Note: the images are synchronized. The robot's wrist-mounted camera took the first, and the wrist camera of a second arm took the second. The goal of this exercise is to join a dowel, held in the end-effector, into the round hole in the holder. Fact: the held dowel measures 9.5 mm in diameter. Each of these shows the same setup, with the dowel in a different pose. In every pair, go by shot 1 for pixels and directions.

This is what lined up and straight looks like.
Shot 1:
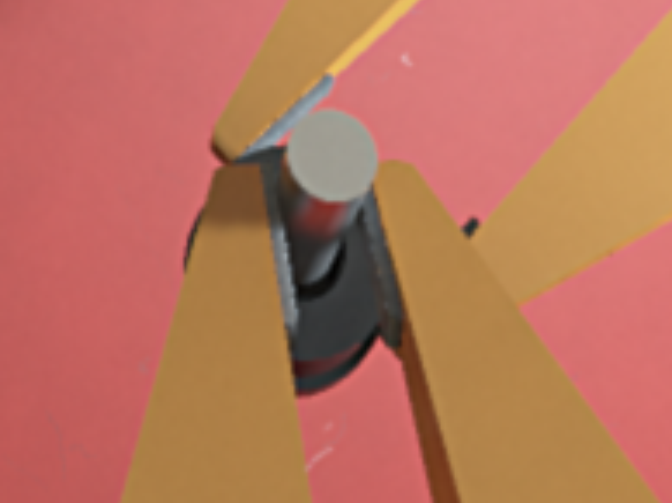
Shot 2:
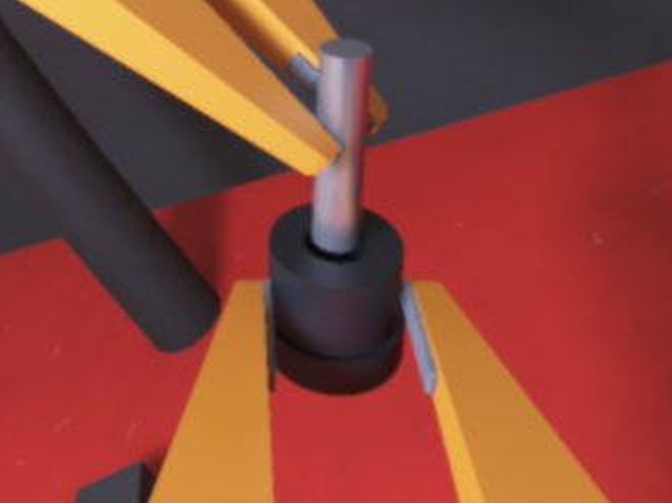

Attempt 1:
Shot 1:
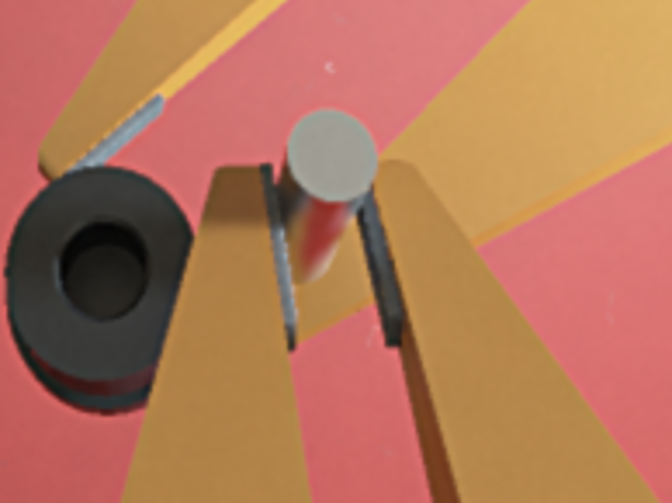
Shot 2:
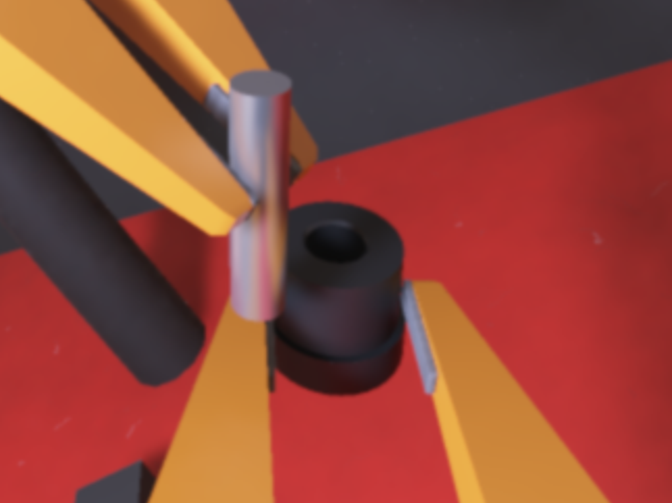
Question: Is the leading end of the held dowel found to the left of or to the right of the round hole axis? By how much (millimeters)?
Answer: Right, 26.2 mm
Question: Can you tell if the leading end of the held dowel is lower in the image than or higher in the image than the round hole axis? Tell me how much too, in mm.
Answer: Higher, 1.7 mm
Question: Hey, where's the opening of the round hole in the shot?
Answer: [102, 267]
